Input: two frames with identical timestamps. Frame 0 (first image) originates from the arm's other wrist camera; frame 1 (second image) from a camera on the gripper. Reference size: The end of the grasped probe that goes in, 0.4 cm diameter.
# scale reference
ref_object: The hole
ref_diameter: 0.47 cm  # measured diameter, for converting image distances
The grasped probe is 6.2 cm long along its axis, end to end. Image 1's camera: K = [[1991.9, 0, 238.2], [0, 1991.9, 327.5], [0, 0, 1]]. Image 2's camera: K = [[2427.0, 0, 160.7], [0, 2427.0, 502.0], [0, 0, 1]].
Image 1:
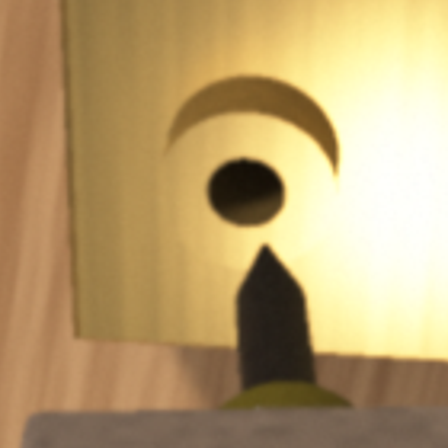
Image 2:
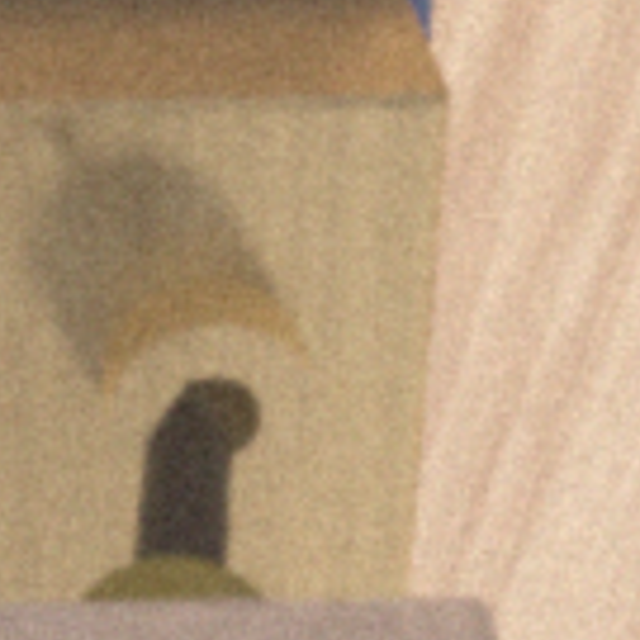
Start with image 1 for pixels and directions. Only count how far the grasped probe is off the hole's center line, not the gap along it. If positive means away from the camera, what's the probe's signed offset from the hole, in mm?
+2.6 mm
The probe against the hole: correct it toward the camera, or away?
toward the camera
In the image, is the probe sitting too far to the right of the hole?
Yes
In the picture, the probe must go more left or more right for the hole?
More left
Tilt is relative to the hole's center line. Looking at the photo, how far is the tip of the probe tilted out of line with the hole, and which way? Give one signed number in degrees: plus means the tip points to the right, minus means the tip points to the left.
-7°
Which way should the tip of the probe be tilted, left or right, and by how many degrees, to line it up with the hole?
Right, 7 degrees
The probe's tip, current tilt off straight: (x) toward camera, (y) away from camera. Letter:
y
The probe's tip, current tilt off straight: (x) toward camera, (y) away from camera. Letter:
y
